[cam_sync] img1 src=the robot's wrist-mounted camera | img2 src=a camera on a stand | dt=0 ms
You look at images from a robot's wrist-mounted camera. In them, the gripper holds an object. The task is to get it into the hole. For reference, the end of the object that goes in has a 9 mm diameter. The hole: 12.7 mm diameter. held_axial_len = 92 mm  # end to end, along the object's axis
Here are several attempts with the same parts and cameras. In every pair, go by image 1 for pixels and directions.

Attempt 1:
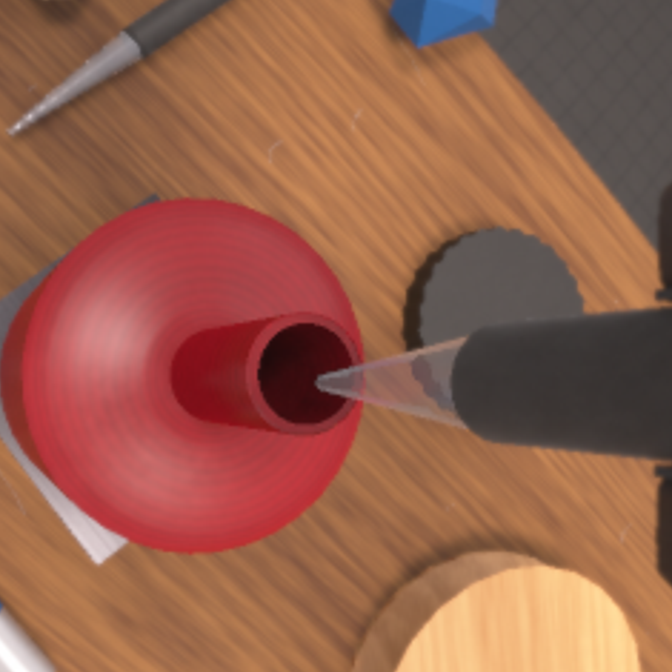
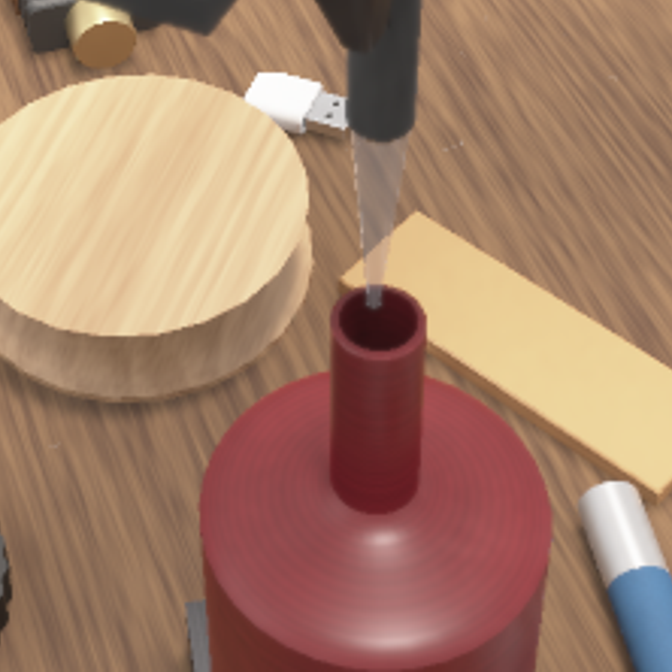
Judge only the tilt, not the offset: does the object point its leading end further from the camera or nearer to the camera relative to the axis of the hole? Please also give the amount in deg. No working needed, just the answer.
Further, 1°

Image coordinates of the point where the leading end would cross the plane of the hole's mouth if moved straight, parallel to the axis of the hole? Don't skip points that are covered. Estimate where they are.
[316, 382]

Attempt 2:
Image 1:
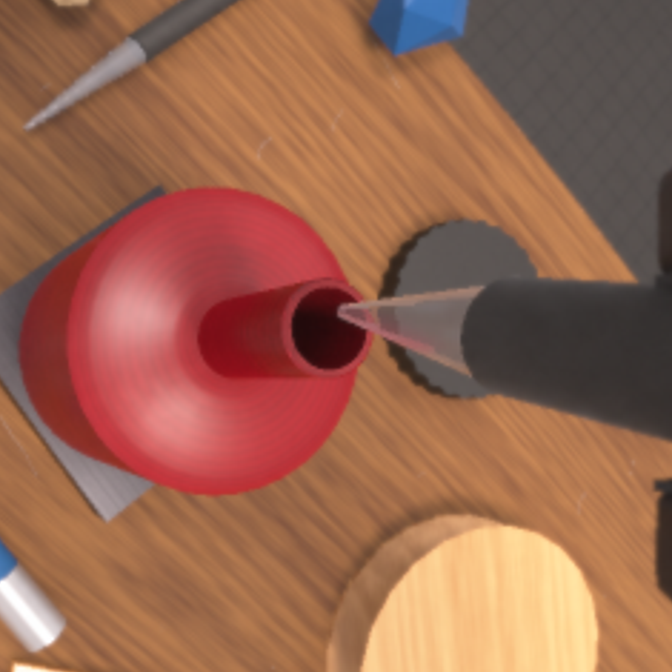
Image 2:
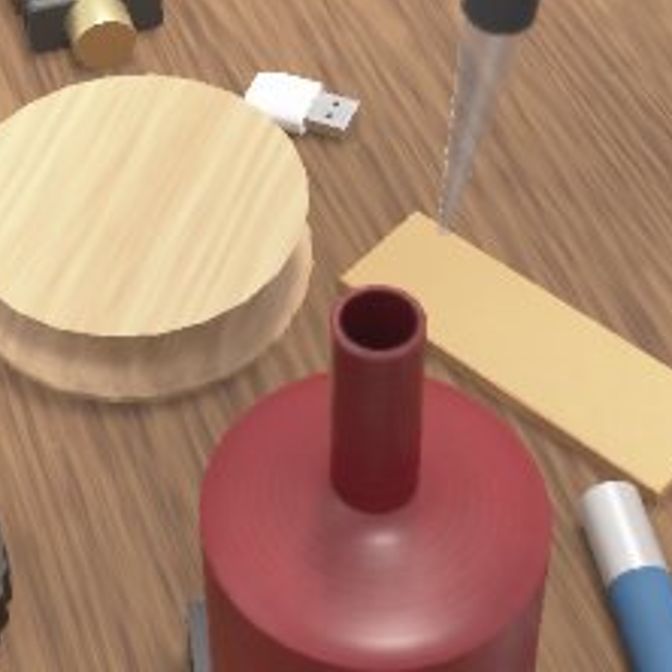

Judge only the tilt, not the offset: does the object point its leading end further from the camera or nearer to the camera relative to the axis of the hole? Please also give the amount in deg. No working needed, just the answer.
Further, 7°

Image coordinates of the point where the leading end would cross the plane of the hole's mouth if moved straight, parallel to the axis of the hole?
[266, 322]

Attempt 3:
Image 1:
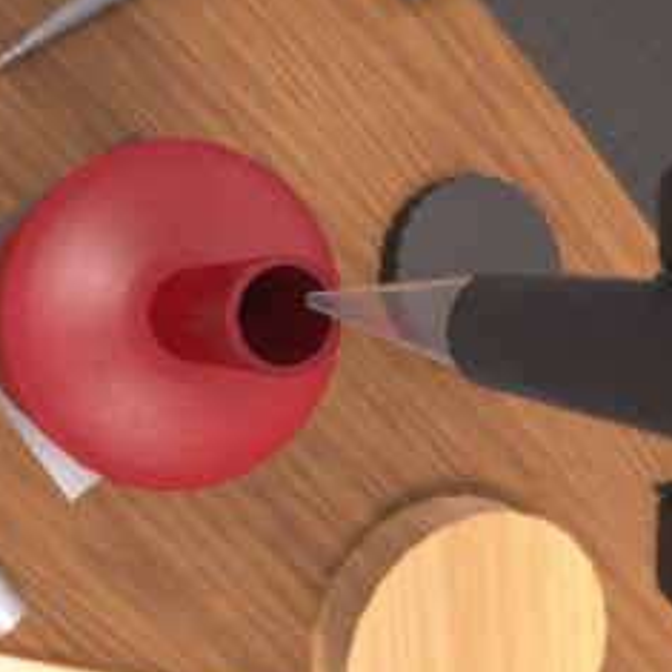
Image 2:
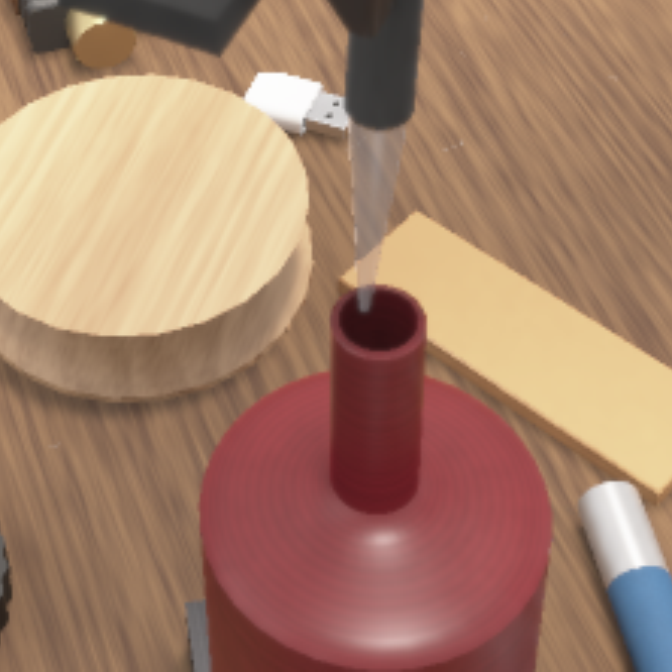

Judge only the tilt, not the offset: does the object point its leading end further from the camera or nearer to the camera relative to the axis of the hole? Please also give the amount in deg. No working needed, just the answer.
Further, 1°

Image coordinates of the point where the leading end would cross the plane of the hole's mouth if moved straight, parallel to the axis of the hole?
[298, 300]

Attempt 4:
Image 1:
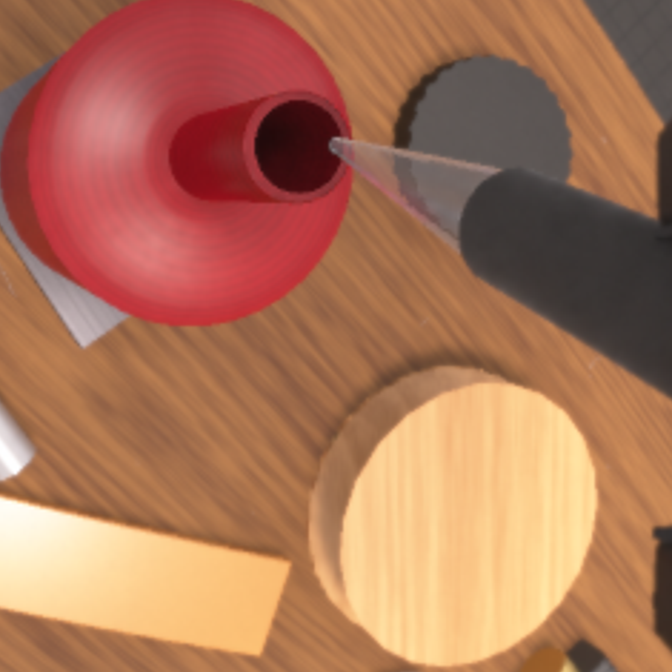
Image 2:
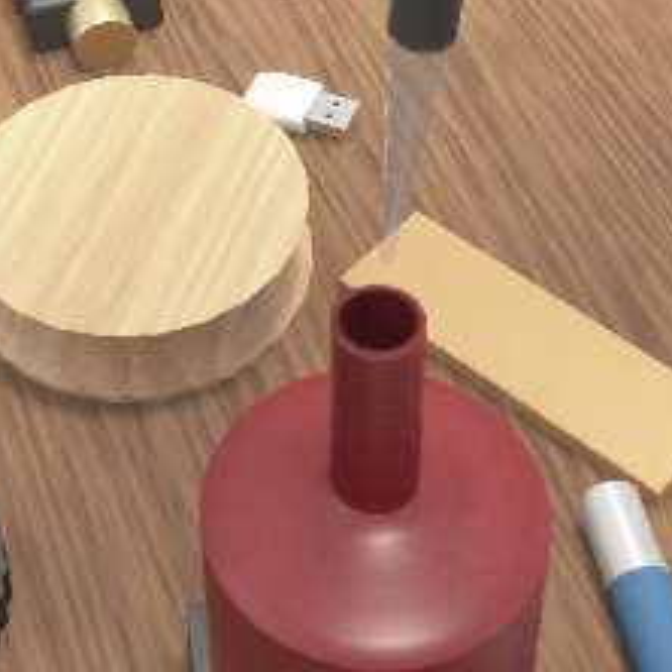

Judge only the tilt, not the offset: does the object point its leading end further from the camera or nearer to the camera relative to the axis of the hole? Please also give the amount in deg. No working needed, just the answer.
Further, 4°

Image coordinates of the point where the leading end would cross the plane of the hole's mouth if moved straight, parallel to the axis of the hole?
[293, 148]

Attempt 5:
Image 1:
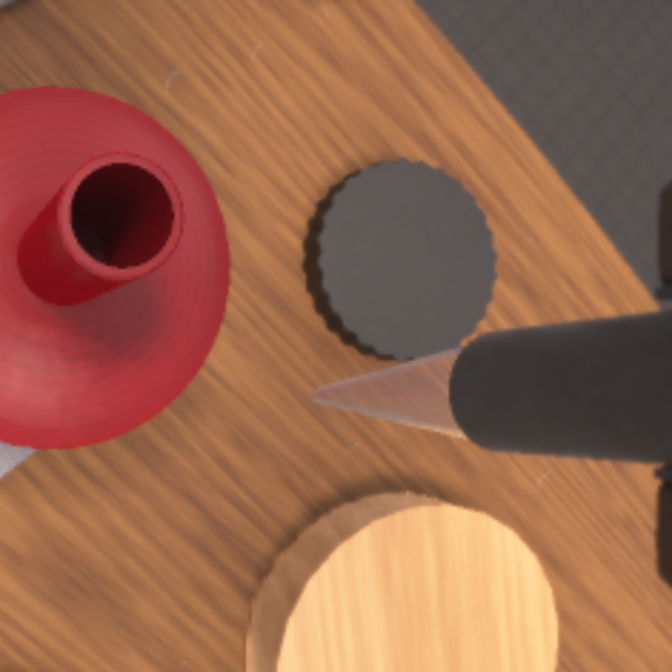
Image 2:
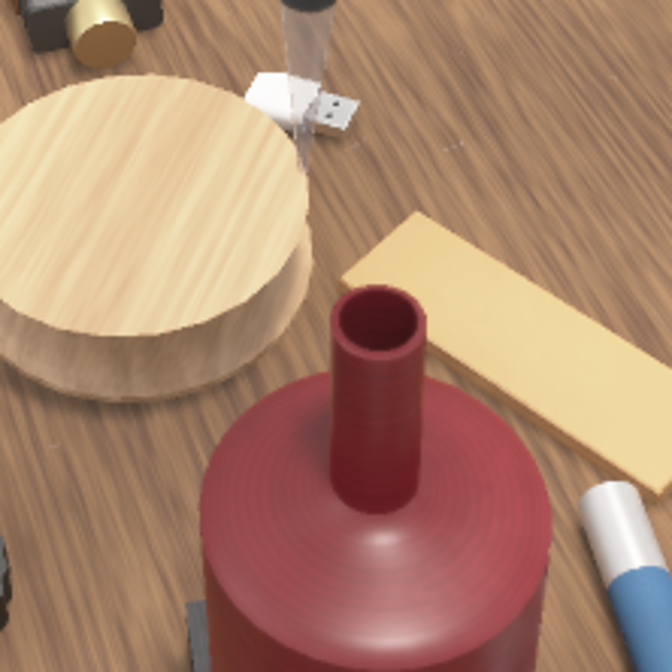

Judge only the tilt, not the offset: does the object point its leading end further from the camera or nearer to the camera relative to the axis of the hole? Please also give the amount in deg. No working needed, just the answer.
Further, 2°

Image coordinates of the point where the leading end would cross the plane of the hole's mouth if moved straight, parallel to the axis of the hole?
[306, 395]

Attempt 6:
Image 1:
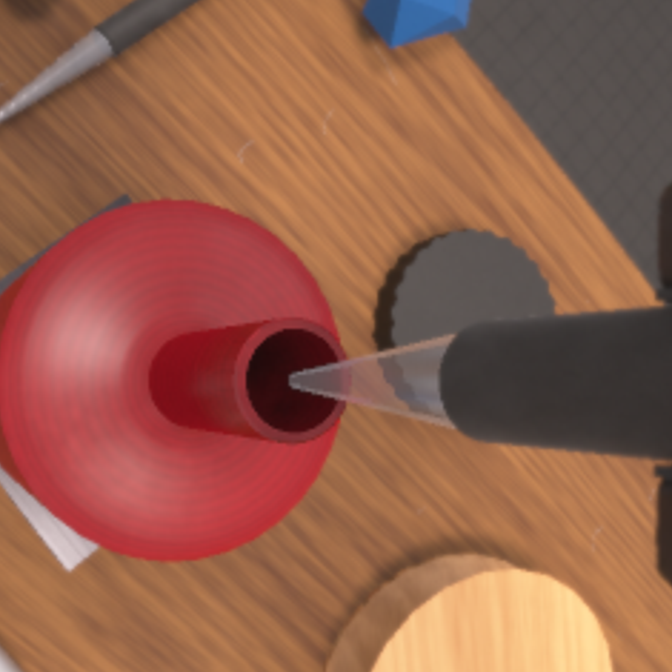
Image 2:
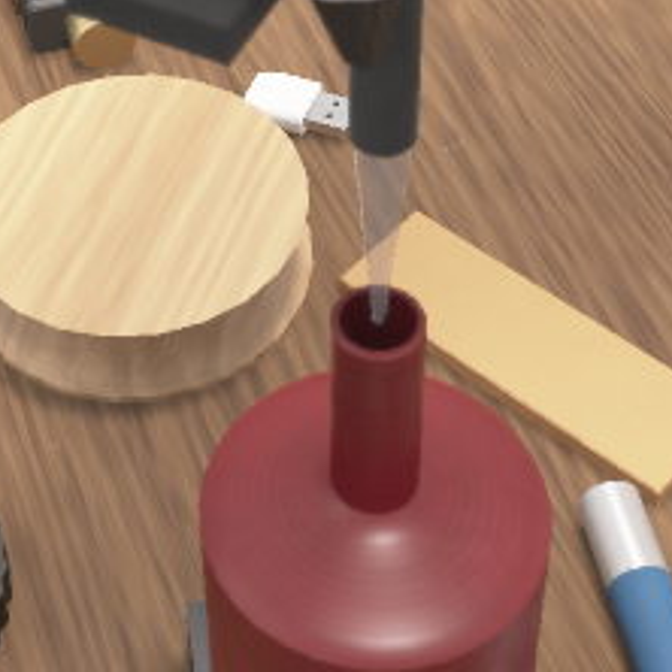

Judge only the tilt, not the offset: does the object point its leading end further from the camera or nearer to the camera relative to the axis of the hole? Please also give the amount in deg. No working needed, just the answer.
0°

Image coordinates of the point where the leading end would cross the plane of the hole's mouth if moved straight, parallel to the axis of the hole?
[295, 380]
